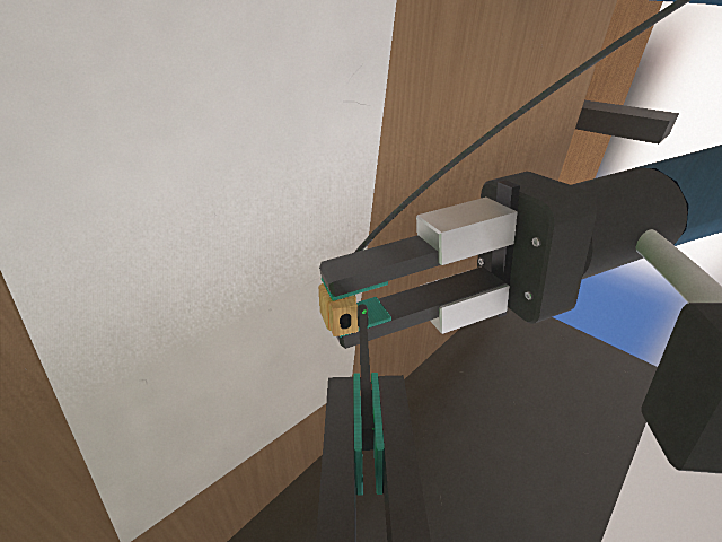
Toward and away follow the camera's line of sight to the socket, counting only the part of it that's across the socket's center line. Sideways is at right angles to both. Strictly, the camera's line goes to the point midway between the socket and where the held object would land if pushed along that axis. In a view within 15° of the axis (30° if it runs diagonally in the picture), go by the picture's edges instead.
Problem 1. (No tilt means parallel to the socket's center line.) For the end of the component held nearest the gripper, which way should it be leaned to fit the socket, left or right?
right
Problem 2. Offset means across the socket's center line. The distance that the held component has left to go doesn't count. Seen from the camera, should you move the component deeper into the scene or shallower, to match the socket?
Deeper
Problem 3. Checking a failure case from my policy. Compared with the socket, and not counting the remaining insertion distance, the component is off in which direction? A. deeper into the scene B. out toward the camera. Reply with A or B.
B
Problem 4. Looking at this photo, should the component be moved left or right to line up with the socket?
It should be moved left.
